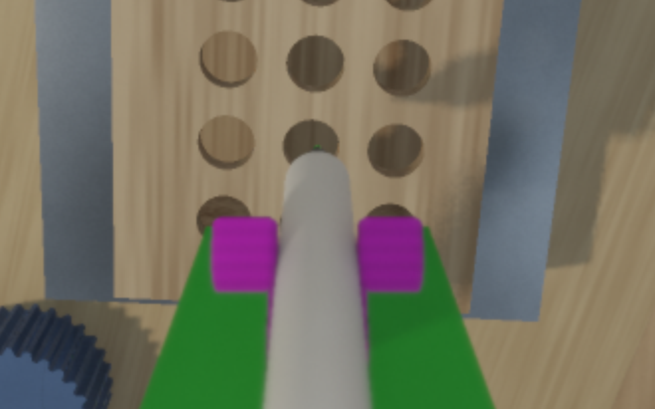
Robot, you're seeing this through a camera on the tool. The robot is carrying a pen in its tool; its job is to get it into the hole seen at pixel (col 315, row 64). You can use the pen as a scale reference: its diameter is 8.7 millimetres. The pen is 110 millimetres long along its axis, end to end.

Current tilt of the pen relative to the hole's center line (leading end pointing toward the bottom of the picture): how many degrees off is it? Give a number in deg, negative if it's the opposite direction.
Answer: 0
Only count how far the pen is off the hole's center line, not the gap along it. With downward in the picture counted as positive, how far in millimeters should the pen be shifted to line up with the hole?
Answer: -8.7 mm
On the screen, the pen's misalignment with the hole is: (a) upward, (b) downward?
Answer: (b) downward
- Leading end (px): (317, 147)
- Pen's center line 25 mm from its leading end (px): (317, 208)
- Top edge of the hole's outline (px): (315, 35)
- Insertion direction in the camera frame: [0.00, -0.30, 0.95]
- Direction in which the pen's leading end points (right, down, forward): [0.00, -0.30, 0.95]
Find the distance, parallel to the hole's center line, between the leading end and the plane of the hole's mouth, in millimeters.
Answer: Unclear when looking along the axis: probably 13 to 30 mm. A side view would help.
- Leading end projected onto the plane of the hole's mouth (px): (317, 115)
